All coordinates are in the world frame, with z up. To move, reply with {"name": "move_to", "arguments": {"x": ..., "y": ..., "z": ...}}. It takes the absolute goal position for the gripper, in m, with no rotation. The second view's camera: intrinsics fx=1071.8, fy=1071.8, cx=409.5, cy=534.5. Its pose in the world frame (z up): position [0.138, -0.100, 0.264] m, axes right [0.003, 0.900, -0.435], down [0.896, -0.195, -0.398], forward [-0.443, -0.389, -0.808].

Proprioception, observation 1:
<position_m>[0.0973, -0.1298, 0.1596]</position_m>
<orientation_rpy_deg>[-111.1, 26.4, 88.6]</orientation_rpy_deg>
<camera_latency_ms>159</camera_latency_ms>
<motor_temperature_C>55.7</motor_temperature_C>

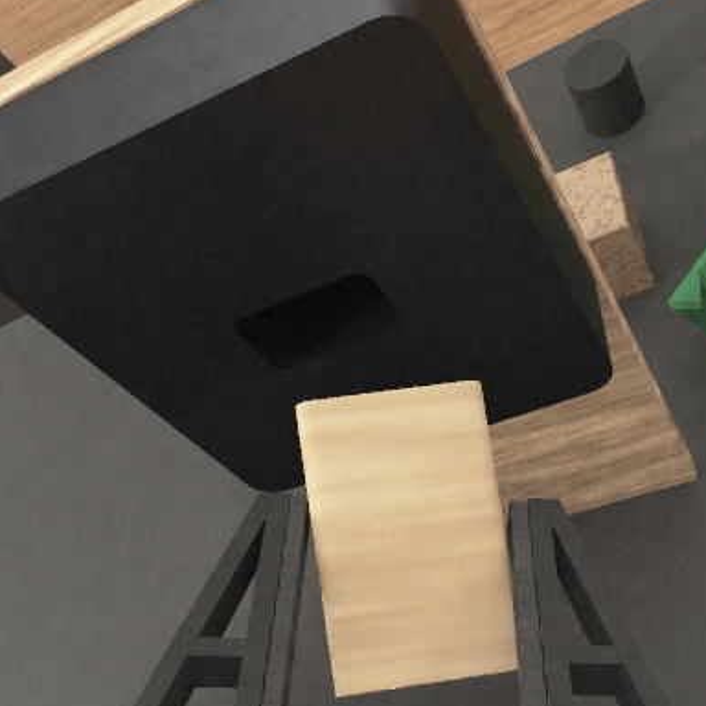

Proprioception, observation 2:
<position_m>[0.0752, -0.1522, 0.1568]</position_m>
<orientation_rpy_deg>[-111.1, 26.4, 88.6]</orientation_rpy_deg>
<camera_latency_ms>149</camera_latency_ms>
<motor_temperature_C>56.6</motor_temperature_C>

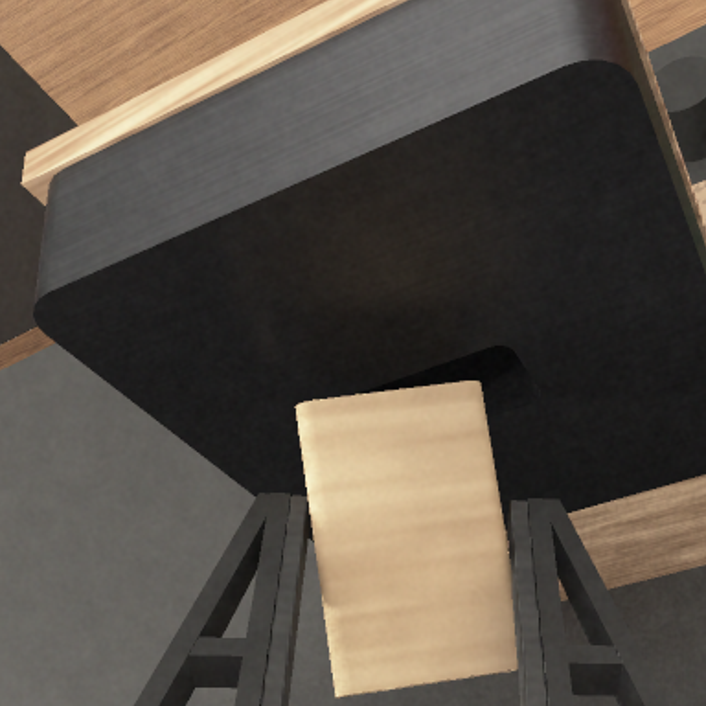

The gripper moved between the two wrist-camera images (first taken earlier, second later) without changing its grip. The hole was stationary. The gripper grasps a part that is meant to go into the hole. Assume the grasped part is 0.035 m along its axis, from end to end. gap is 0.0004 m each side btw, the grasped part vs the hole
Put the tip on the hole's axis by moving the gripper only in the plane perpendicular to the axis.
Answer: {"name": "move_to", "arguments": {"x": 0.0749, "y": -0.1481, "z": 0.1465}}
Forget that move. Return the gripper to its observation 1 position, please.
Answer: {"name": "move_to", "arguments": {"x": 0.0973, "y": -0.1298, "z": 0.1596}}
